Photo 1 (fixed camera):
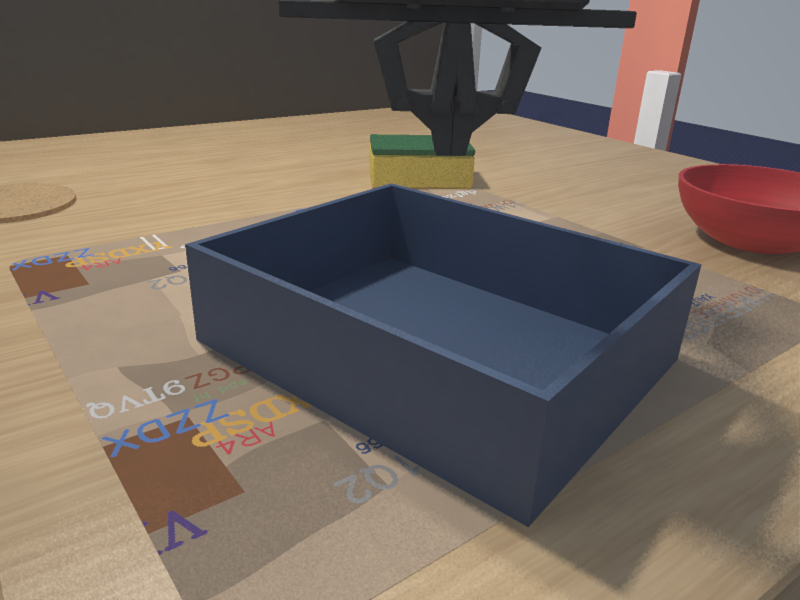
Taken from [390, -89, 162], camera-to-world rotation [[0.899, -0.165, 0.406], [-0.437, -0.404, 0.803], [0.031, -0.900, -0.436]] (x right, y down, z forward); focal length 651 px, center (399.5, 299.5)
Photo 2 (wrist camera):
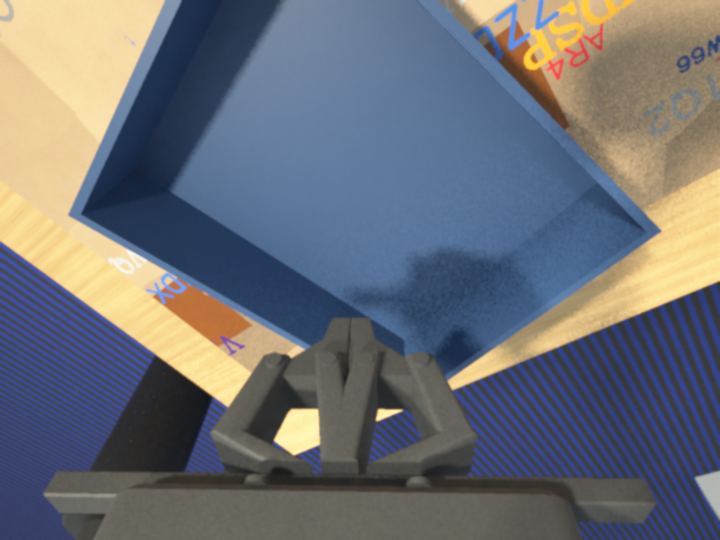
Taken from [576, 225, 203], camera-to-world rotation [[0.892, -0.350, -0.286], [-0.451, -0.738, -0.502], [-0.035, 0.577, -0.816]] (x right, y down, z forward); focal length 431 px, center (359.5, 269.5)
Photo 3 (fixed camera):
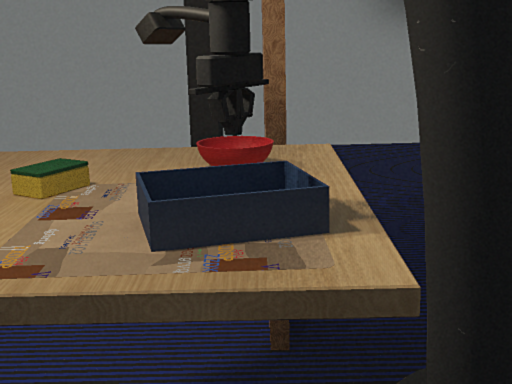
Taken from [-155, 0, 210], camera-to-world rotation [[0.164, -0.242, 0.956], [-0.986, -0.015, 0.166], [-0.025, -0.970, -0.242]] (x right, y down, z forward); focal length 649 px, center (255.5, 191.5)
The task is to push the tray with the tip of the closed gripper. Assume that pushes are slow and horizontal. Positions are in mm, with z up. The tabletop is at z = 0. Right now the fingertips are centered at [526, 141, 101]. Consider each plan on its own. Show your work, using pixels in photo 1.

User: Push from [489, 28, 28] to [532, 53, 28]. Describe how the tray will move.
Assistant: Center of mass: [438, 319]
Path: [514, 492] to [572, 413]
Looking along the push, its line passes 85 mm right of the center of mass.
Pushing on the right turns it counterclockwise.
Answer: It slides, and turns counterclockwise by about 15° (seen from above).

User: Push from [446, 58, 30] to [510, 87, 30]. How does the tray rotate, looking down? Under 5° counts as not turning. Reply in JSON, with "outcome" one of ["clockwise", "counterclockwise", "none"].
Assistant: Center of mass: [438, 319]
Path: [339, 465] to [470, 372]
Looking along the push, its line passes 50 mm right of the center of mass.
Pushing on the right turns it counterclockwise.
Answer: {"outcome": "counterclockwise"}

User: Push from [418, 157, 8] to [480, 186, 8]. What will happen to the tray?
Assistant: Center of mass: [438, 319]
Path: [195, 381] to [312, 326]
Looking along the push, its line passes 52 mm left of the center of mass.
Pushing on the left turns it clockwise.
Answer: It slides, and turns clockwise by about 20° (seen from above).

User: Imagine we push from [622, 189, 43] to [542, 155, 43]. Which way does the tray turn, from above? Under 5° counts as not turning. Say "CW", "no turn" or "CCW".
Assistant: Center of mass: [438, 319]
Path: [546, 222] to [454, 264]
Looking along the push, its line passes 1 mm left of the center of mass.
That leaves almost no lever to turn it.
Answer: no turn

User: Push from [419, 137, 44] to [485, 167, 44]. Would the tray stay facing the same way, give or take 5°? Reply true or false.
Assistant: Center of mass: [438, 319]
Path: [197, 326] to [332, 271]
Looking along the push, its line passes 33 mm left of the center of mass.
Pushing on the left turns it clockwise.
Answer: false
